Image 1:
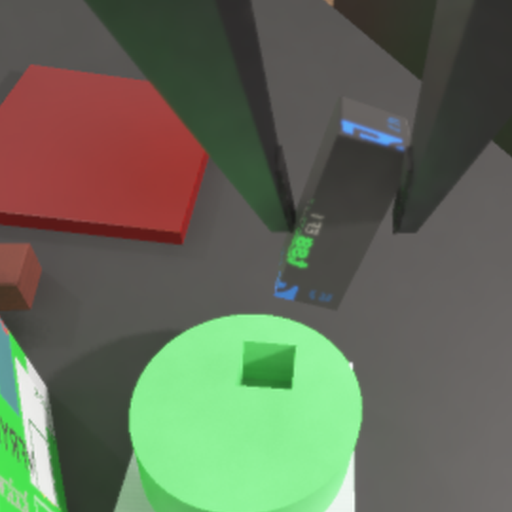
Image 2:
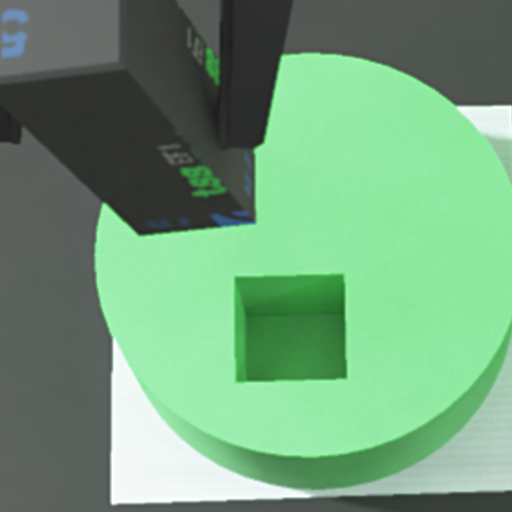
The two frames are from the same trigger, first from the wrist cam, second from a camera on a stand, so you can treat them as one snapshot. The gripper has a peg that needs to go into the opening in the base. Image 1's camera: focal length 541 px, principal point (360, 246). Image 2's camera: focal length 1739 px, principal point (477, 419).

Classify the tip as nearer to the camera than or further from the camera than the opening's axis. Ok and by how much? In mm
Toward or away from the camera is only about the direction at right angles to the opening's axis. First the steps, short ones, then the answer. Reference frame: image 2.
Image 2: tip at (198, 175), opening at (290, 327)
Image 1: tip at (306, 282), opening at (267, 364)
Let g be the gap along the axis, d the offset away from image 2's camera, and s the offset to the right in image 2
s ≈ -9.4 mm
In image 2 it looks 29.1 mm out along the axis: 0.31 g + 0.95 d + 0.04 s = 29.1
In image 1 it looks 27.7 mm out along the axis: 0.6 g - 0.79 d - 0.14 s = 27.7
Solving: g = 59.3 mm, d = 11.7 mm
Answer: 11.7 mm further
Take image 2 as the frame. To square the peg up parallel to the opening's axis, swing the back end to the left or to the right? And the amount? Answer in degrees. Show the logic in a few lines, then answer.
Tip at (198, 175)
50 mm back along its center line: (88, 48)
If it were straight, that would be at (158, 42)
The difference has a component of 69.2 px to the left
At about 6.9 px/mm, that's 69.2 / 6.9 = 10.0 mm
Its back end leans asin(10.0 / 50) = 12° that way, so its tip points to the right
Answer: 12° right
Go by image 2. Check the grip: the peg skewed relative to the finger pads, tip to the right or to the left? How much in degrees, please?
20° right
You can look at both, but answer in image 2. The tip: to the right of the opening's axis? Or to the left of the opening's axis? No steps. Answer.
Left
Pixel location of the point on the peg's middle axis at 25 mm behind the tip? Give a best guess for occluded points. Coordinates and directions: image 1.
(330, 228)
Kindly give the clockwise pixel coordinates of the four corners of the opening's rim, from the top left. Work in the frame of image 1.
(243, 340), (296, 345), (292, 389), (235, 385)
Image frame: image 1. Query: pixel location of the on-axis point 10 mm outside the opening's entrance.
(268, 349)
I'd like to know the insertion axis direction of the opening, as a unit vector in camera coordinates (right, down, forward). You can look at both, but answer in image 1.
[-0.16, 0.75, 0.64]
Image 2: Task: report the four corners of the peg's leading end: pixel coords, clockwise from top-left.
(145, 129), (251, 117), (253, 222), (145, 233)
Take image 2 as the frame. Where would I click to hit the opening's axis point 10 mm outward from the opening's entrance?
(286, 312)
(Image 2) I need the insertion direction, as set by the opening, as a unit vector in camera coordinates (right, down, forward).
[-0.04, 0.25, 0.97]
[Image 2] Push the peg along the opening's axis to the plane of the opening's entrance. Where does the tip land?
(232, 287)
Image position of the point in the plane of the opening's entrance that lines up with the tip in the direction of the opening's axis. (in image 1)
(293, 385)
